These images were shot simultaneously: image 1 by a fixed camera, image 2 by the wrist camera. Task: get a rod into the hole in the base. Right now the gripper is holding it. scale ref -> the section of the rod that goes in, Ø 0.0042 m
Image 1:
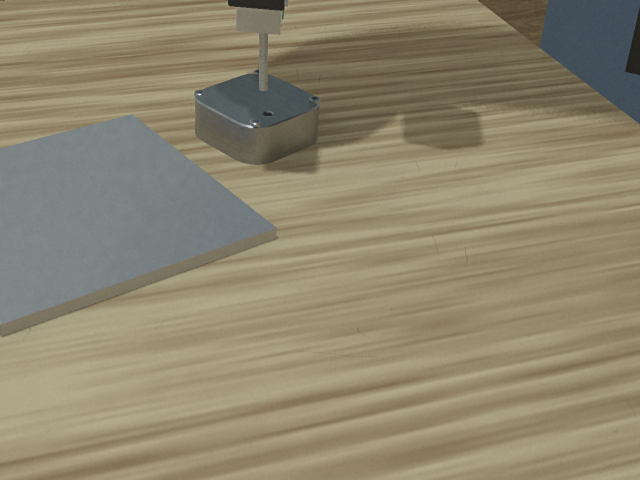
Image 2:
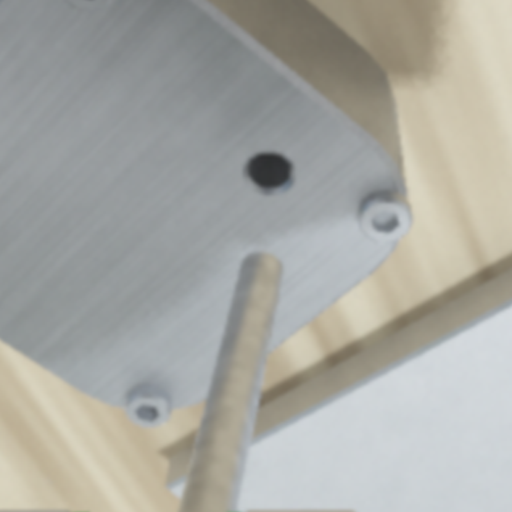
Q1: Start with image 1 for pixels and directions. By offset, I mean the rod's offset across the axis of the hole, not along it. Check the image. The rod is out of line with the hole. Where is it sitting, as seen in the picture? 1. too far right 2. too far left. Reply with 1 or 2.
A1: 2
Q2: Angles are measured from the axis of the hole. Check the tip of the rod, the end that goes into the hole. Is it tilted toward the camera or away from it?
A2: Toward the camera
